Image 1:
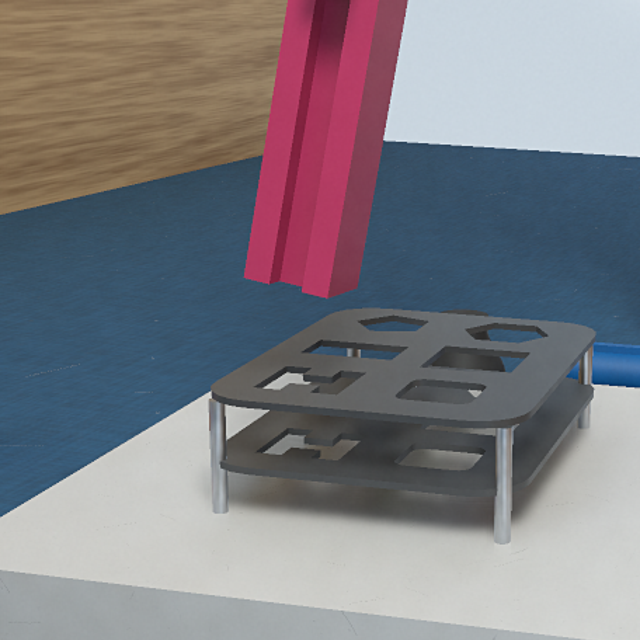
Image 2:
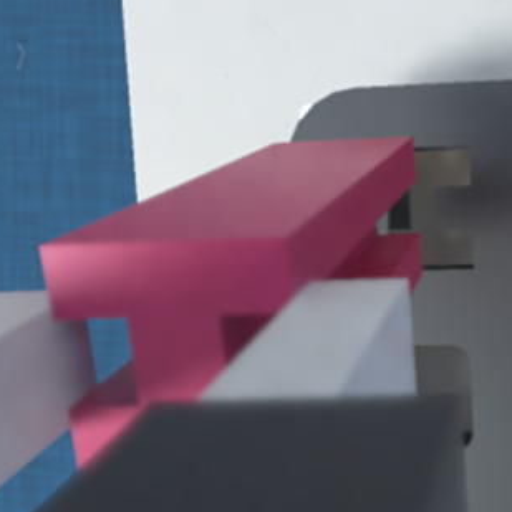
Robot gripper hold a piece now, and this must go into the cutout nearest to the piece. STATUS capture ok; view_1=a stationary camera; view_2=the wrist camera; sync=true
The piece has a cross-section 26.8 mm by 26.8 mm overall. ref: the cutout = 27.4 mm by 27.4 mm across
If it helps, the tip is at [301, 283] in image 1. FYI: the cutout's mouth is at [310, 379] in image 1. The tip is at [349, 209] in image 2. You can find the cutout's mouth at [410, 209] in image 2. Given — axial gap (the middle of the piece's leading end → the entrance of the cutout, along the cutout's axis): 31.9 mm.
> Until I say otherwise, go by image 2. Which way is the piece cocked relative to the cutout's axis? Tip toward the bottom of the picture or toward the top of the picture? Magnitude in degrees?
9° up

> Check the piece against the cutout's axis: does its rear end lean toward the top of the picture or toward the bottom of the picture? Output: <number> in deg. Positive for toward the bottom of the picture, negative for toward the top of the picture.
9

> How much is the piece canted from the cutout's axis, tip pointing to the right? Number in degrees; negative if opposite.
-5

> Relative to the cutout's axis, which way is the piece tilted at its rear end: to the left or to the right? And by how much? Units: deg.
5° right
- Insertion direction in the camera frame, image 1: [-0.03, 0.96, 0.28]
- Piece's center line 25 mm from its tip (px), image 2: [321, 233]
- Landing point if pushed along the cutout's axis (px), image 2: [390, 207]
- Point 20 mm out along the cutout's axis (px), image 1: [309, 317]
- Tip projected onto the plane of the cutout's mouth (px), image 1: [303, 383]

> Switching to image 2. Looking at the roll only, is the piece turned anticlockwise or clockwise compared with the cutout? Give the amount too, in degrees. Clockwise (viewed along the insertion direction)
0°
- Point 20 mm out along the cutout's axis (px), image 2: [388, 210]
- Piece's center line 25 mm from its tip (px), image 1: [315, 203]

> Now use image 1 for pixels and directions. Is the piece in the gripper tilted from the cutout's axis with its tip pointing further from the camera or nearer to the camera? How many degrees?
1° nearer
